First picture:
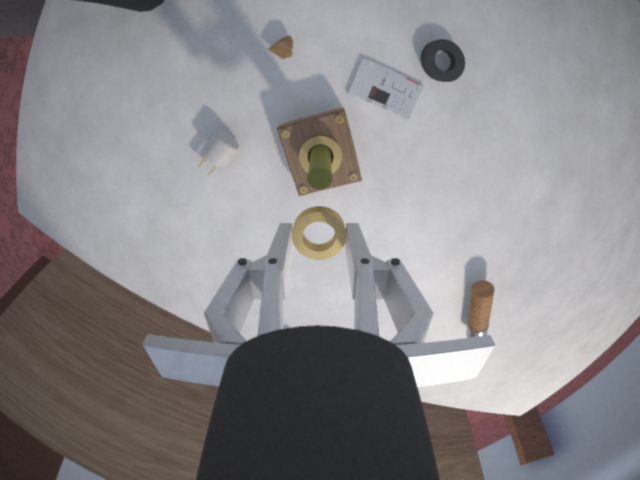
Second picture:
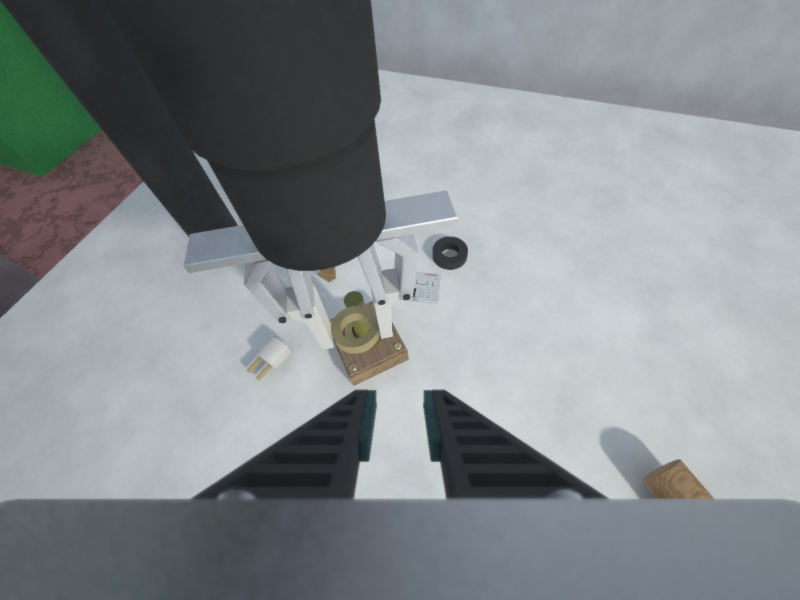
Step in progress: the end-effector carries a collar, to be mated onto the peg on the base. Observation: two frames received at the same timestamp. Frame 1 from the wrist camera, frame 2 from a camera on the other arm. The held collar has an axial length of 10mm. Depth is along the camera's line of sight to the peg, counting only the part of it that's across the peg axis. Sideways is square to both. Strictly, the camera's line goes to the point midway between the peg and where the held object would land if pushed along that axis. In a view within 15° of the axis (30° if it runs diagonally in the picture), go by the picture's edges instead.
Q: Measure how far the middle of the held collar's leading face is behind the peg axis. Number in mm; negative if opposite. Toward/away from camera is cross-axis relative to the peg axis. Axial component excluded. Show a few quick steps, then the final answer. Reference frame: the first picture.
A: The first picture: leading end at [319, 229], peg at [319, 178]
The second picture: leading end at [356, 332], peg at [353, 298]
Let g be the gap along the axis, d the offset away from the first picture's camera, and s the offset to the right in the first picture
s ≈ 0.7 mm
In the first picture it looks 33.2 mm out along the axis: 0.33 g + 0.94 d - 0.01 s = 33.2
In the second picture it looks -24.4 mm out along the axis: 0.55 g - 0.82 d - 0.15 s = -24.4
Solving: g = 5.6 mm, d = 33.4 mm
Final answer: +33.4
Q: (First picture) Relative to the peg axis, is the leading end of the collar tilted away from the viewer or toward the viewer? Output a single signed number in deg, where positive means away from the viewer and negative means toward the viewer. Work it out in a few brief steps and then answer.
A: If it were straight, the collar would be seen about 30° from end-on
It's seen about 27° from end-on
Its back end leans 30 - 27 = 3° toward the viewer, so its leading end points away from the viewer
Final answer: +3
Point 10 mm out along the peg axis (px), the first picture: [319, 184]
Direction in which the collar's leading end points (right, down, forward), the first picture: [0.00, -0.48, 0.88]
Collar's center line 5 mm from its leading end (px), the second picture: [355, 329]
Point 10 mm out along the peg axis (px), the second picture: [351, 291]
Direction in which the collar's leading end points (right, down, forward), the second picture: [0.06, 0.56, 0.82]
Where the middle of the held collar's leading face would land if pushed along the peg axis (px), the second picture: [358, 336]
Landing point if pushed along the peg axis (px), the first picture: [319, 225]
